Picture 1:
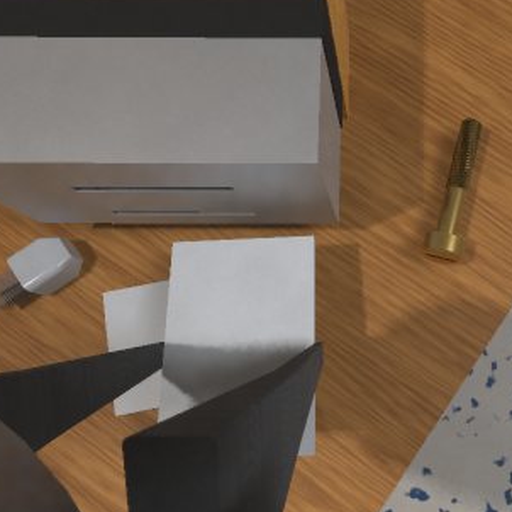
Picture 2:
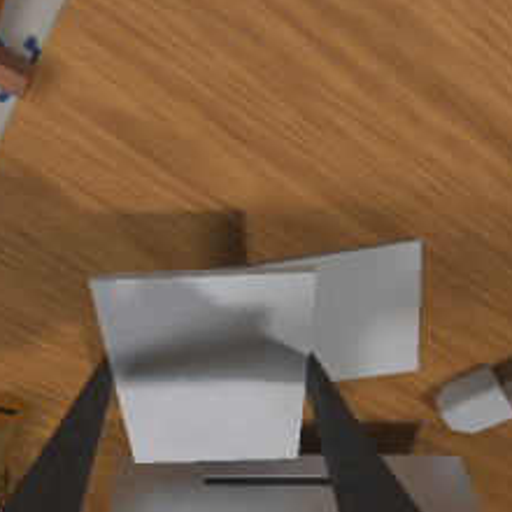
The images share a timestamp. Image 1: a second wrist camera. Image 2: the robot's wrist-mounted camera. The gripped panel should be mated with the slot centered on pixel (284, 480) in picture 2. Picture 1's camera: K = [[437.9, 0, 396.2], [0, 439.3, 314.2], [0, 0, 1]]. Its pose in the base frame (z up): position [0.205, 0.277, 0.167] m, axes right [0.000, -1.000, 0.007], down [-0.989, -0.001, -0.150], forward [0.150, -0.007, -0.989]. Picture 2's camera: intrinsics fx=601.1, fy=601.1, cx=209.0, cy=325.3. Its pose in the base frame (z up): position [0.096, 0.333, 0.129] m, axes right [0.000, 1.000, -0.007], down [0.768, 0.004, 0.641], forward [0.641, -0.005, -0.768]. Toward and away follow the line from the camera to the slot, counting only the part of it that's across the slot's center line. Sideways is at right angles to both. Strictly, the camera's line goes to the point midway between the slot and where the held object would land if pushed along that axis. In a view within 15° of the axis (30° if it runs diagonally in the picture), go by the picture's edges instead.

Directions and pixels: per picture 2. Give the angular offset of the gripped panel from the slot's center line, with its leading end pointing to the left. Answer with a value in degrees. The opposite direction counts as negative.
-2
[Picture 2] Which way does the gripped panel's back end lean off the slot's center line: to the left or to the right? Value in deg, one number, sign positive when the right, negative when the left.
-2
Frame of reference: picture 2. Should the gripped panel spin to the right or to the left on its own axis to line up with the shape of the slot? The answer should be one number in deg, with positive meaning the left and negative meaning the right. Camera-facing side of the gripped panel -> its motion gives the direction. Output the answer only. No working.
0
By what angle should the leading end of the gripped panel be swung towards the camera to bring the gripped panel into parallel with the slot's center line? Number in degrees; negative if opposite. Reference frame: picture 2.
+6
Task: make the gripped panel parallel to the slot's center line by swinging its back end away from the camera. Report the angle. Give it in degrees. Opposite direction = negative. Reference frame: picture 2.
+6
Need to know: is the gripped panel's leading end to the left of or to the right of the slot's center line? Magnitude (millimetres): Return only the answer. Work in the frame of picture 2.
left, 24 mm
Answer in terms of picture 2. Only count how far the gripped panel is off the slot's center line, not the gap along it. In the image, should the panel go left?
No
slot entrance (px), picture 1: (183, 213)
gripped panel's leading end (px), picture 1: (244, 240)
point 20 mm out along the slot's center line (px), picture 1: (179, 263)
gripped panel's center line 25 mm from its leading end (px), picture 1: (242, 302)
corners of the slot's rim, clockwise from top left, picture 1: (109, 211), (252, 211), (255, 214), (115, 214)
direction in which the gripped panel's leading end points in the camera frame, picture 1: [-0.05, -0.97, 0.25]
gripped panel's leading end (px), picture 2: (215, 457)
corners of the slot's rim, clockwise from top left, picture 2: (205, 476), (363, 477), (365, 485), (205, 484)
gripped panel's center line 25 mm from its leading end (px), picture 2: (212, 412)
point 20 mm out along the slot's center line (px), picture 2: (289, 443)
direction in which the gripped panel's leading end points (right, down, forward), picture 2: [0.05, 0.70, 0.71]
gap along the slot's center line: 10 mm
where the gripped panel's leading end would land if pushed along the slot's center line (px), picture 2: (215, 475)
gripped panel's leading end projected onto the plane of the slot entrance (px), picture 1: (245, 215)
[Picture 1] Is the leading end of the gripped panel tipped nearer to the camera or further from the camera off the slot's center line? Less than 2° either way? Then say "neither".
further
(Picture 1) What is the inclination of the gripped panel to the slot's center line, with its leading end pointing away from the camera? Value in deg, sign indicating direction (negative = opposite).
+6
